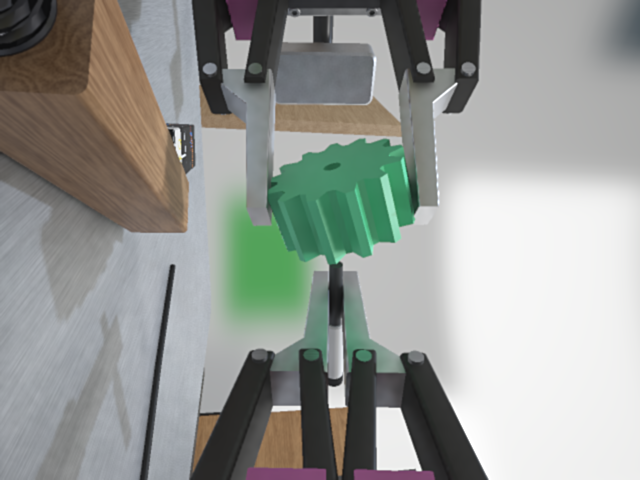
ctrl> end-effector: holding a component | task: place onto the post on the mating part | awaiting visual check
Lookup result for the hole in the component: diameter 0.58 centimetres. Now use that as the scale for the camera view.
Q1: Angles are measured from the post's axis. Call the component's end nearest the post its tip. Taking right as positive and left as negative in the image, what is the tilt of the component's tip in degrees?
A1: 16°

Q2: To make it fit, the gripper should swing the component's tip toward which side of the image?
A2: Left

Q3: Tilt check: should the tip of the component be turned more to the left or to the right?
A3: left

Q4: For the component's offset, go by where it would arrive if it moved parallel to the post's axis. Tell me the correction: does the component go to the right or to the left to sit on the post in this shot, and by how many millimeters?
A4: To the left, 4.1 millimeters

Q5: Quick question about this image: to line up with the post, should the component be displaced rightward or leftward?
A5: It should be displaced leftward.

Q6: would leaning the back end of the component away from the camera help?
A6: yes
